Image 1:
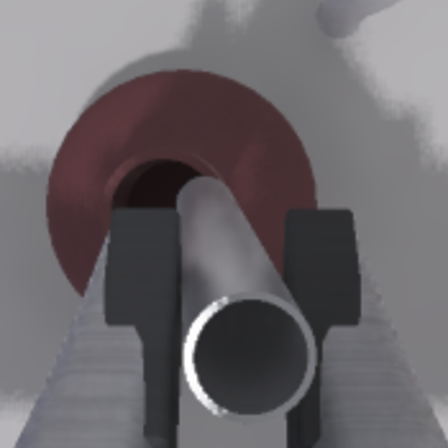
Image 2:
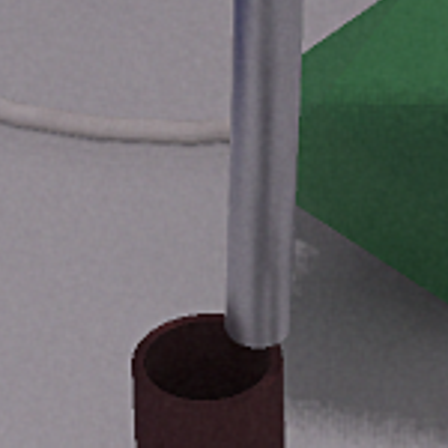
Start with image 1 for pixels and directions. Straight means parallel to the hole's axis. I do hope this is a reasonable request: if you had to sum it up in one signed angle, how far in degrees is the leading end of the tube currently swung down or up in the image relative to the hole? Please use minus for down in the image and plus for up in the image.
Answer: +4.5°

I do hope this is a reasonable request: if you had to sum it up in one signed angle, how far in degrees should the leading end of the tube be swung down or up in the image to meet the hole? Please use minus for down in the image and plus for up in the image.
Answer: -4.5°

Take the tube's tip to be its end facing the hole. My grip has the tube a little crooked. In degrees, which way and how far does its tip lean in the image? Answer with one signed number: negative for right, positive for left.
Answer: 4.0°

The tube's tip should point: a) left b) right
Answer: b

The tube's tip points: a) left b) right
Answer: a

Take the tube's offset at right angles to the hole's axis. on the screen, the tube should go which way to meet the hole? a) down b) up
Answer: a

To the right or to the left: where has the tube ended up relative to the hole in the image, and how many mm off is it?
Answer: To the right, 8 mm

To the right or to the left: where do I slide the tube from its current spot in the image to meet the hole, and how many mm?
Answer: To the left, 8 mm
